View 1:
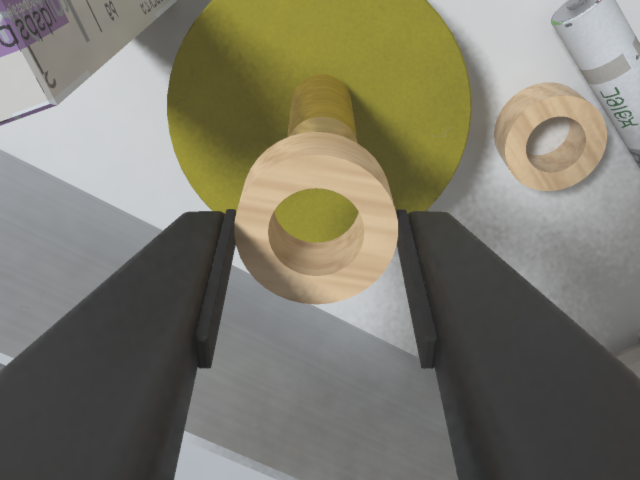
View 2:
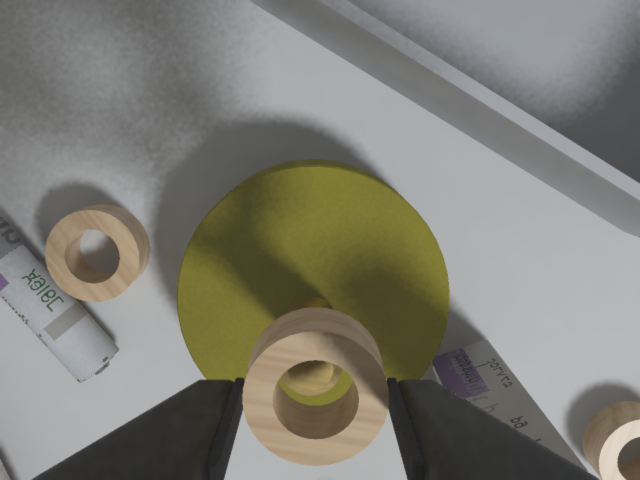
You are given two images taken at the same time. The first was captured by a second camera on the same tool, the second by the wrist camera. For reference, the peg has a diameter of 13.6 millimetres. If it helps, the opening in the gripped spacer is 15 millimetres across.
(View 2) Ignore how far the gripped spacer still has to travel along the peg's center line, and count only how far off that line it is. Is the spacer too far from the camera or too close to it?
Too close to the camera, by 4 mm.
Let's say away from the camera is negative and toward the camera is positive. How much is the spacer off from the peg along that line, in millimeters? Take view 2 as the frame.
+4 mm
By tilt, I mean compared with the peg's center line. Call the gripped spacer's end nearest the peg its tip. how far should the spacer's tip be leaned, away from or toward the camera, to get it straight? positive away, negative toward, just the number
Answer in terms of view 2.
+3°
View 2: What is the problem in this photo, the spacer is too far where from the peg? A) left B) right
B
